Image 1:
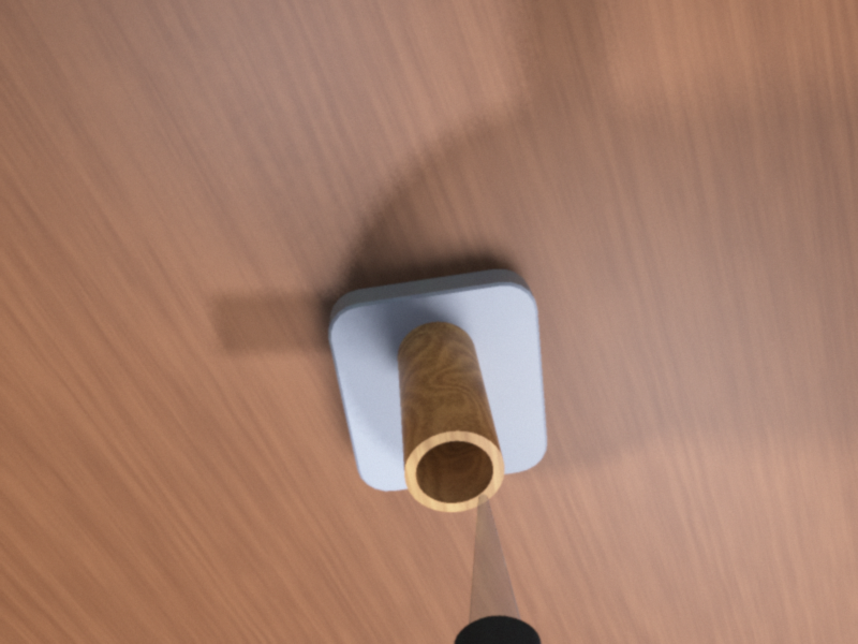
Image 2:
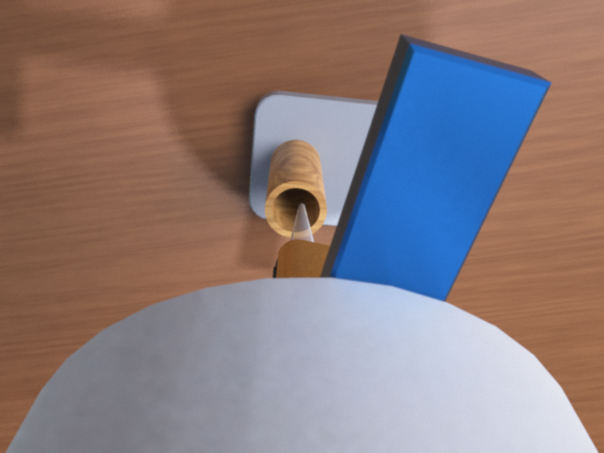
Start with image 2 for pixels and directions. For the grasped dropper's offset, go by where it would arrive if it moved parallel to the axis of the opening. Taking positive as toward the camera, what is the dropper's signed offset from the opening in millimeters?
+4.5 mm
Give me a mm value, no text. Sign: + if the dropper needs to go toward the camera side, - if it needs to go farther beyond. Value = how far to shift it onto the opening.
-4.5
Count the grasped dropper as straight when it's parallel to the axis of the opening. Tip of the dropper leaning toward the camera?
Yes
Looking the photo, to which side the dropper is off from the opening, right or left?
Right
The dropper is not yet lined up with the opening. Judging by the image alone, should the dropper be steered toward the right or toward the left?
Toward the left
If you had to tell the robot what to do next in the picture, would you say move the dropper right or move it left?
I'd say move it left.
